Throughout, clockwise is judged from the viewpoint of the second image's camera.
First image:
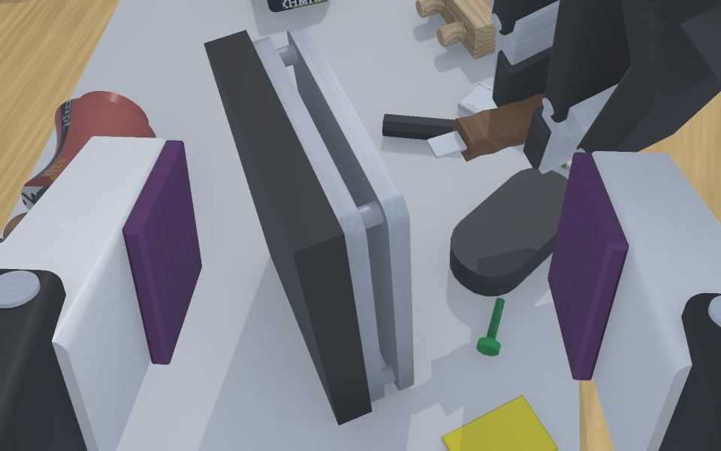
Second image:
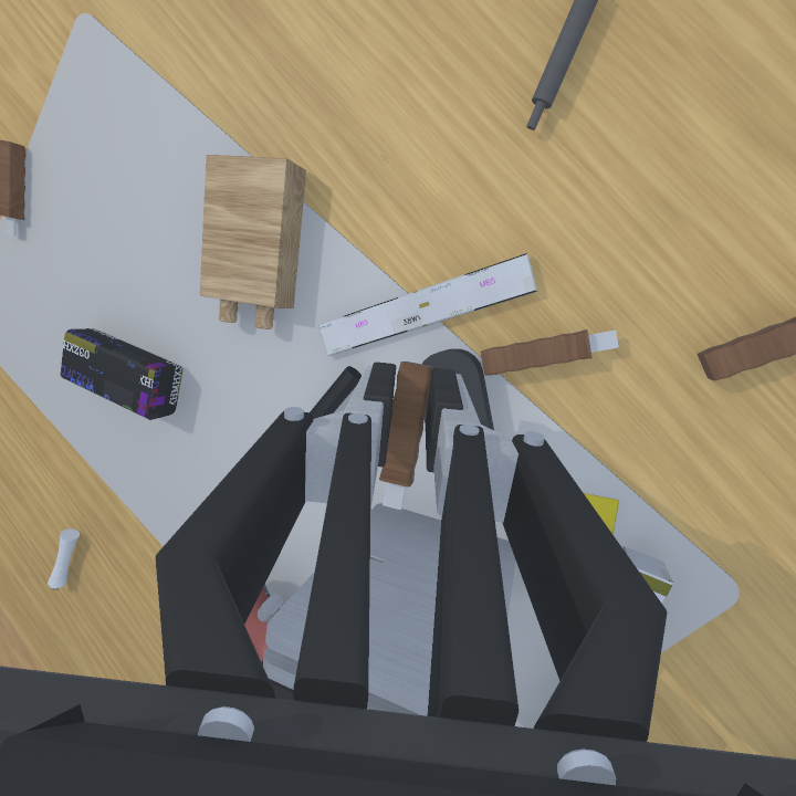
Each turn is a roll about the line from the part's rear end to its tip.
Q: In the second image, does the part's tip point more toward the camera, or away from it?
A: away
